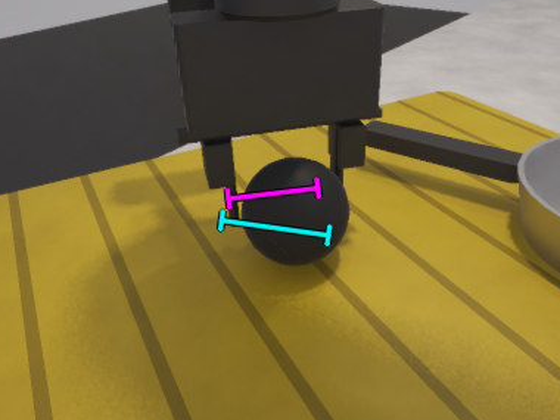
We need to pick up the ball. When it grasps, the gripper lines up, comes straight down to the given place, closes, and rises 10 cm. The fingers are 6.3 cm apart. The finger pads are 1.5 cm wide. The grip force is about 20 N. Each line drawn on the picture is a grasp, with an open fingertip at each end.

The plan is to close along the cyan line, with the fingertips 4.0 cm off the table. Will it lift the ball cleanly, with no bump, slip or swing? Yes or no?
No
